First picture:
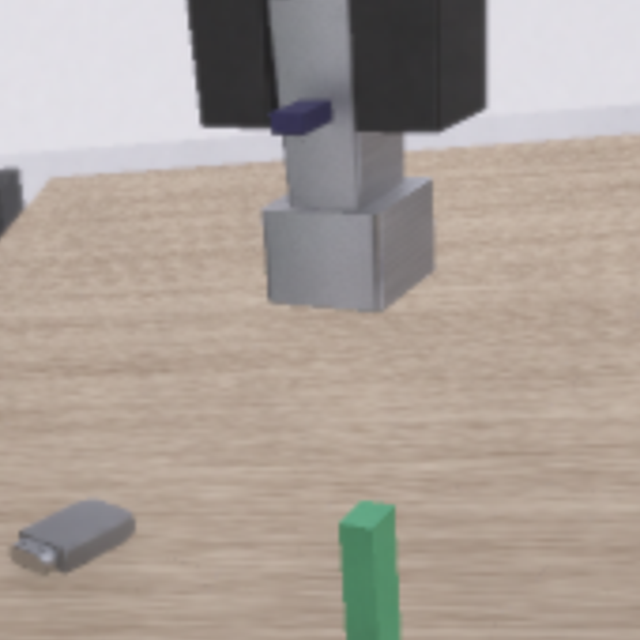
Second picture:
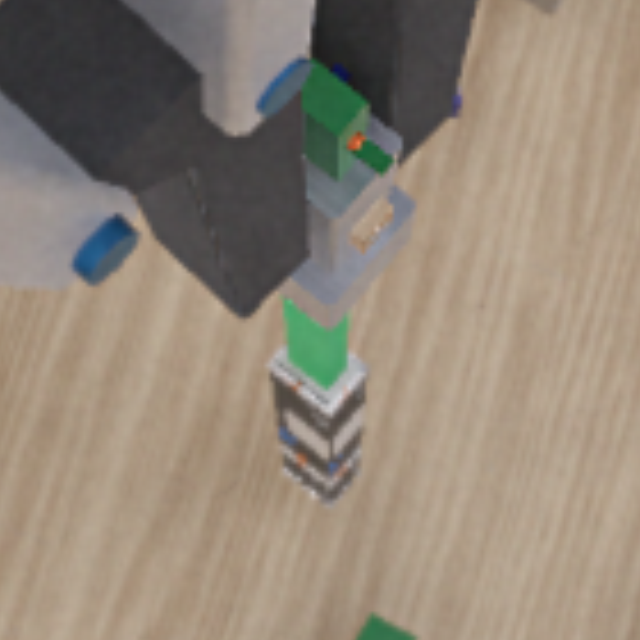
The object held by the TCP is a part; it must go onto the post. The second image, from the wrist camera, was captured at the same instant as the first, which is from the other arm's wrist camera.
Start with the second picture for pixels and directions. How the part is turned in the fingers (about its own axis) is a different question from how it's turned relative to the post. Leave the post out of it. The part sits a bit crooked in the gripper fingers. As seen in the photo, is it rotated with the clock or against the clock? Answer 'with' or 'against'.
against

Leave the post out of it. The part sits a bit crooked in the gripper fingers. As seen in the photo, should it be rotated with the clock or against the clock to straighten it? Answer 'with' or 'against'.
with
